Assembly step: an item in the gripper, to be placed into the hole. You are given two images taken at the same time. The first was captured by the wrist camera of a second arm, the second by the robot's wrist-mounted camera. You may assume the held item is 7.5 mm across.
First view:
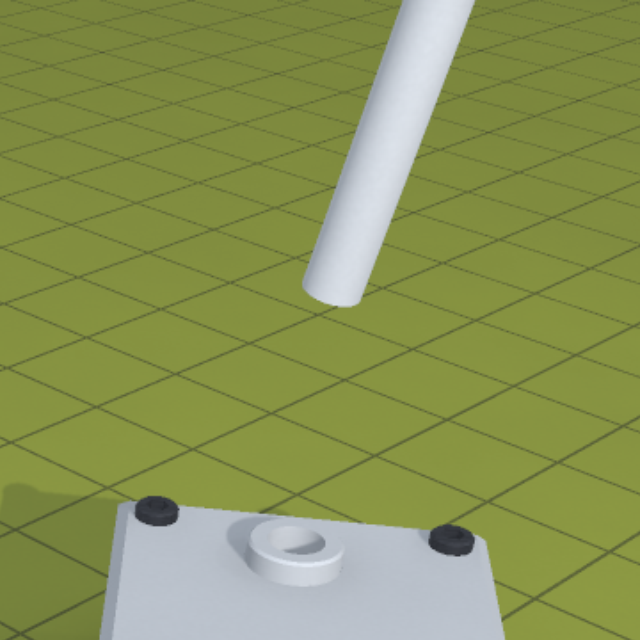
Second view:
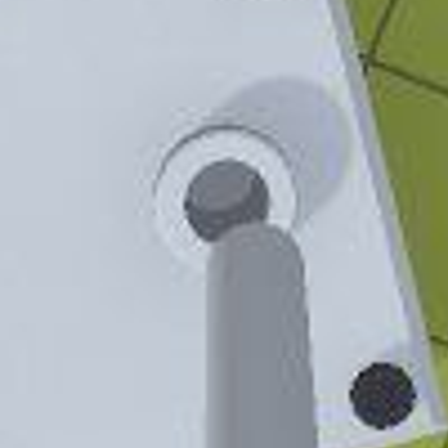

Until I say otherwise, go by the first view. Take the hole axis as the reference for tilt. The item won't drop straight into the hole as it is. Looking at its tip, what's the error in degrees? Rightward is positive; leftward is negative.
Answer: -10°
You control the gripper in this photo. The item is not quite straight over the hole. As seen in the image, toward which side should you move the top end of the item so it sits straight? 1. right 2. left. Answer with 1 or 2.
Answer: 2
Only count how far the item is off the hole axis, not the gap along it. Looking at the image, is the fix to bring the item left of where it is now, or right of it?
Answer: The fix is to bring it right.
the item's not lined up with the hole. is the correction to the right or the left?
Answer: to the right
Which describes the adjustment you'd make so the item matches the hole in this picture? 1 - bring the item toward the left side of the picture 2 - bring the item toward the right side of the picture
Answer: 2
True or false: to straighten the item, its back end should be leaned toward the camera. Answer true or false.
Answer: false
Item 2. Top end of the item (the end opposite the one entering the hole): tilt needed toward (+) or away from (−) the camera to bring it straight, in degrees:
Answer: -5°
